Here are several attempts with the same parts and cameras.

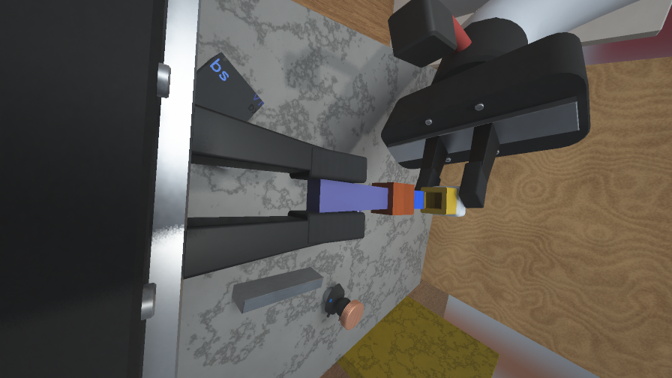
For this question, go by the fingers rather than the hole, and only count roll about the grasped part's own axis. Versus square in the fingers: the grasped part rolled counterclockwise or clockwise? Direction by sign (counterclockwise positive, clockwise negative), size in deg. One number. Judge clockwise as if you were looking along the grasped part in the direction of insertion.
0
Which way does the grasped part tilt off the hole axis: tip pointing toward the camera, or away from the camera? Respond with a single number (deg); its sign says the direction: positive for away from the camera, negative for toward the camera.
0
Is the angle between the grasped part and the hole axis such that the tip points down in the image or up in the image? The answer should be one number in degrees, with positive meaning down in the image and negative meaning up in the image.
0
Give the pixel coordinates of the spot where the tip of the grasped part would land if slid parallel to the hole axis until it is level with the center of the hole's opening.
(432, 200)

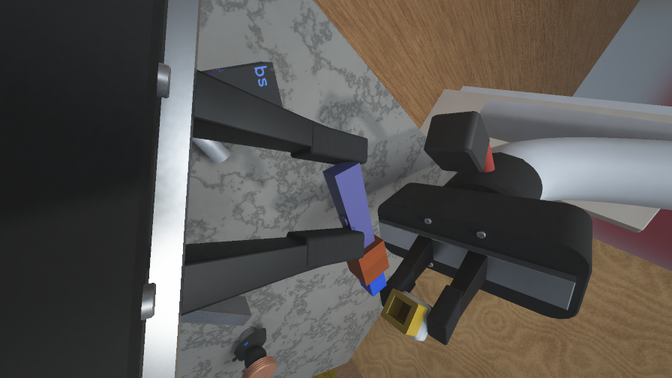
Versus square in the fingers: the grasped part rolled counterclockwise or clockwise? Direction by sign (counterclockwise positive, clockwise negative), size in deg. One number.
-28
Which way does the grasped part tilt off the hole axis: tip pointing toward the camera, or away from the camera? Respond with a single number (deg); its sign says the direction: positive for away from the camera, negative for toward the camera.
+8
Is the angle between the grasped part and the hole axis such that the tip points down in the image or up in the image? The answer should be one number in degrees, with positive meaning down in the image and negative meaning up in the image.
+30
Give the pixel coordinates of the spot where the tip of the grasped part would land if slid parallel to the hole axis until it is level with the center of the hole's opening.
(389, 292)

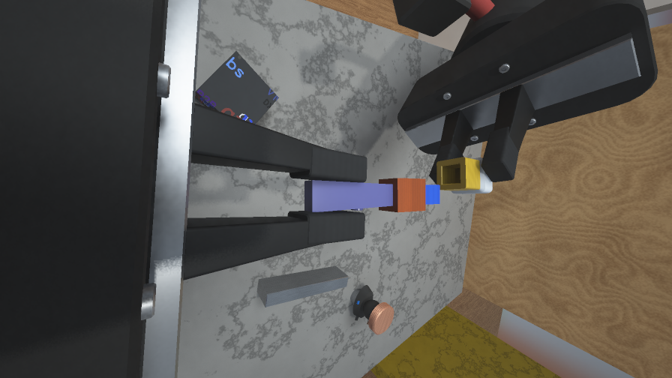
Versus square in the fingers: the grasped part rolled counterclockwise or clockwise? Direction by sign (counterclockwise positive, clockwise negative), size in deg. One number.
0
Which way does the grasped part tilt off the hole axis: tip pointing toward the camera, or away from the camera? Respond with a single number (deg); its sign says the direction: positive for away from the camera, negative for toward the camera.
-3
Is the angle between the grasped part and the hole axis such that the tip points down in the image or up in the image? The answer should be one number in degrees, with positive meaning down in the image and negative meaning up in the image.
-3
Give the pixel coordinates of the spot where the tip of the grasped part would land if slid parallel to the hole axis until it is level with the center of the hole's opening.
(446, 195)

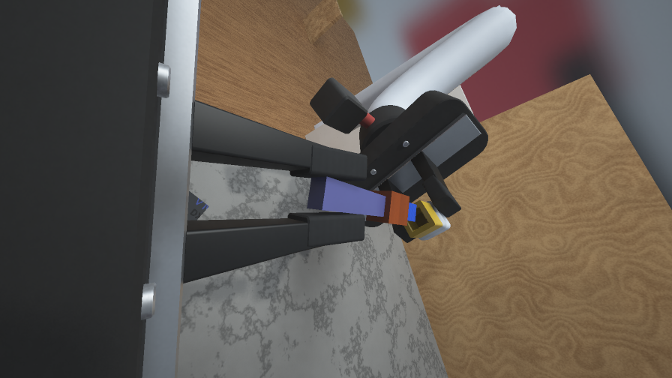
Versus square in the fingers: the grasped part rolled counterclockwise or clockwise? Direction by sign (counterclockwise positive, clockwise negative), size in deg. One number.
0
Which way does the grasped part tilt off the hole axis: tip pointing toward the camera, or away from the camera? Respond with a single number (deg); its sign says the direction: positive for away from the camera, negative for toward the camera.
-3
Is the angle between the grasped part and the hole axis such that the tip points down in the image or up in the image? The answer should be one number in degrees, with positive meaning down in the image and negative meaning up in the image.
+1
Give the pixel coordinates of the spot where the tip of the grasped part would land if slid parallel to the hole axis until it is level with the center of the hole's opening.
(411, 213)
